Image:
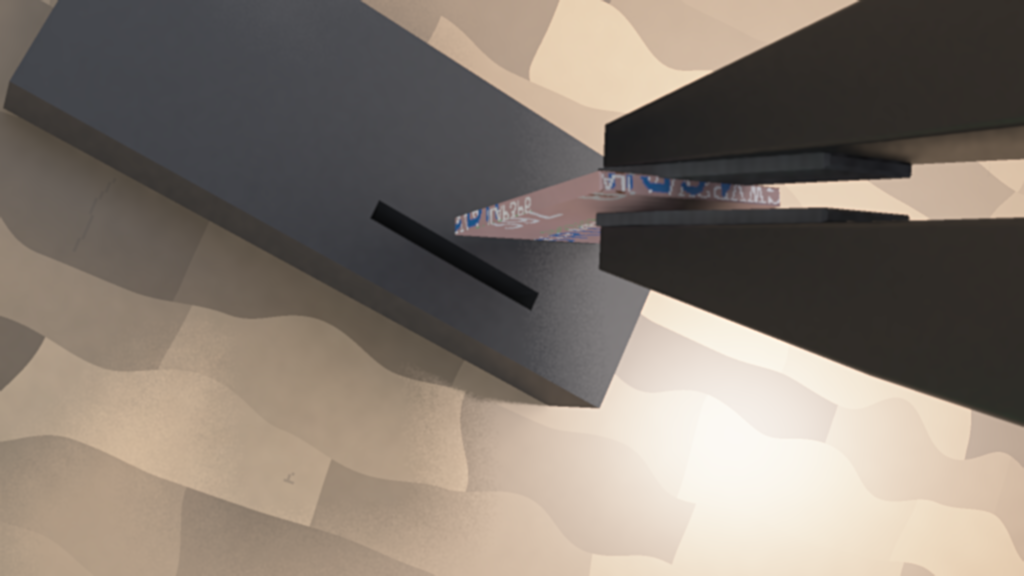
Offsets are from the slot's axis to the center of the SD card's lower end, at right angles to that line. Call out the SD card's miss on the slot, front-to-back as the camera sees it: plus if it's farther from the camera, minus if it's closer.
+10.3 mm

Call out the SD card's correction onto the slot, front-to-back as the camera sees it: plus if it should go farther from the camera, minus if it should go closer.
-10.3 mm

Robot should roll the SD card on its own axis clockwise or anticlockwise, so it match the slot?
clockwise

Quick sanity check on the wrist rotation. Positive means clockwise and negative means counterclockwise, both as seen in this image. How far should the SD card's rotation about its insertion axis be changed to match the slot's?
27°

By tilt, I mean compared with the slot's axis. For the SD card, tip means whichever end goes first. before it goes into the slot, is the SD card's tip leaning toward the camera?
yes

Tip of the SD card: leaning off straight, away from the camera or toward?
Toward

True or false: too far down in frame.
False

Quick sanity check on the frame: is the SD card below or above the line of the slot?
Above

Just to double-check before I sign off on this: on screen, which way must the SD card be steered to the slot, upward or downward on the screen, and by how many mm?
Downward, 0.7 mm
